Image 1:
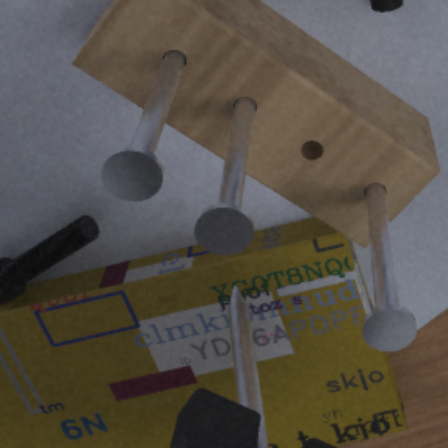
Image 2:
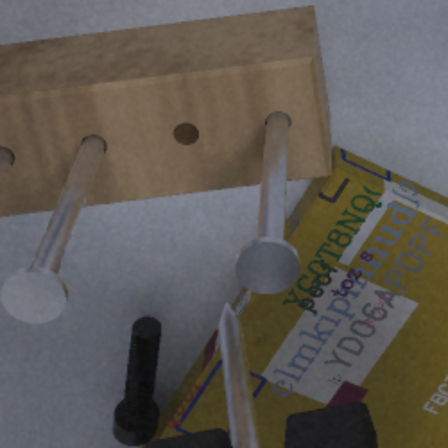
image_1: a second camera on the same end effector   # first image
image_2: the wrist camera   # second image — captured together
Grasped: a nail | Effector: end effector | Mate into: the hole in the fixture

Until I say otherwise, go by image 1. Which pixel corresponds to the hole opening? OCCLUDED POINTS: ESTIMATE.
(312, 150)
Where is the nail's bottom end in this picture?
(235, 286)
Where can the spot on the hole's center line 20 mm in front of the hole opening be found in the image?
(310, 218)
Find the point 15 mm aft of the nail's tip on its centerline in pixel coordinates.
(243, 352)
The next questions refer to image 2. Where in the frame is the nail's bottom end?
(226, 304)
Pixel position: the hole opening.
(186, 134)
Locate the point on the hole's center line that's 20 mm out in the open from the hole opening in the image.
(167, 210)
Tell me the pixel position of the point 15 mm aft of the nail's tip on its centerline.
(235, 367)
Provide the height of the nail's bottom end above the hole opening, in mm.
10
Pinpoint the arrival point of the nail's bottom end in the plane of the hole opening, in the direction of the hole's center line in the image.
(232, 263)
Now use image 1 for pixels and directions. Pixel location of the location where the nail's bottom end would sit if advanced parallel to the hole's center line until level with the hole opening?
(239, 251)
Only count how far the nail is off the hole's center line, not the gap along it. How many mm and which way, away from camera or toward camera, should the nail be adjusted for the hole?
24 mm toward the camera.
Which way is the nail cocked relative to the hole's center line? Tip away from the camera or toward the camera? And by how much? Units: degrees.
2.8° toward
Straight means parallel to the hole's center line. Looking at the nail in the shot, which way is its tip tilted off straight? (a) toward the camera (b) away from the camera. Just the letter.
a
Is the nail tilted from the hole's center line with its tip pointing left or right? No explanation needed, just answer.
left
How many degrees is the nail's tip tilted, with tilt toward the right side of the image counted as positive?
-11.0°
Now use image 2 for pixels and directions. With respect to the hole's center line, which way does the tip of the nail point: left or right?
left
